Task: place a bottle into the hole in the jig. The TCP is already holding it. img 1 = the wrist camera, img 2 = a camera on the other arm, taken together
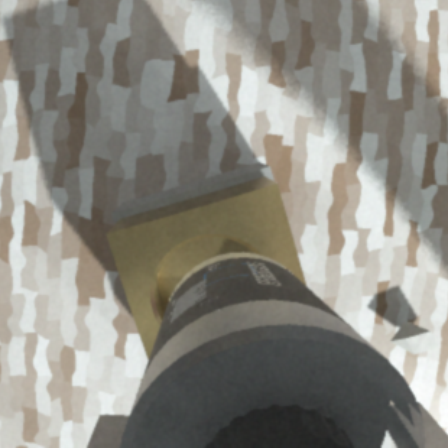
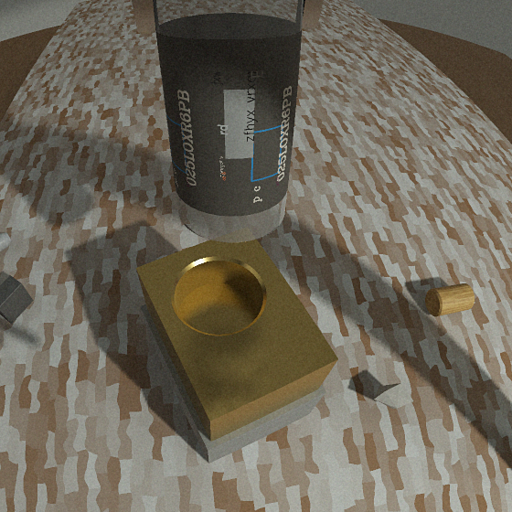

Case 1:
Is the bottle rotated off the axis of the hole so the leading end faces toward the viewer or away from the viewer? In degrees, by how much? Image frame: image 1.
6° away
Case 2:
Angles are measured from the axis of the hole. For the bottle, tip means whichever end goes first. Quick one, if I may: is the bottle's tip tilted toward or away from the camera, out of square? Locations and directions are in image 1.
Away
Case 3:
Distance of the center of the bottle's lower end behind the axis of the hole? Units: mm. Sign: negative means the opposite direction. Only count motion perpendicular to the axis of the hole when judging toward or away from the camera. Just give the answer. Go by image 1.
-6
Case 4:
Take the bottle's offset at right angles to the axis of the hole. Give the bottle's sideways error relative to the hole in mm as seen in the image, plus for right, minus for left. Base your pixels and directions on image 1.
+9 mm
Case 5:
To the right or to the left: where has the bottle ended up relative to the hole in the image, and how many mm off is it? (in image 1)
To the right, 9 mm
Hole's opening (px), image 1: (213,295)
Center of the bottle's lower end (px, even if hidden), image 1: (238,323)
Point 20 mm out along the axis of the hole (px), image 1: (214,307)
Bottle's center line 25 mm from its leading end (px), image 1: (243,340)
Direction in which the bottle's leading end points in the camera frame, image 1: [0.02, 0.16, 0.99]
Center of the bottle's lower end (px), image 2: (231,209)
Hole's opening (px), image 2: (218,293)
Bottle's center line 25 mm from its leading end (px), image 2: (231,169)
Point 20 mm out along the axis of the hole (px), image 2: (219,274)
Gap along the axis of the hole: 65 mm
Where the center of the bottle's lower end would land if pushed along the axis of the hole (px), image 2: (228,282)
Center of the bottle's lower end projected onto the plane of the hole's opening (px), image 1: (229,280)
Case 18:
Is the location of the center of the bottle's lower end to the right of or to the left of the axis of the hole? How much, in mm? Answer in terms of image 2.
6 mm right
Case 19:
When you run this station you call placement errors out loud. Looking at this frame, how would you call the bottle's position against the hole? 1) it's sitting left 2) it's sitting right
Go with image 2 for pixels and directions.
2
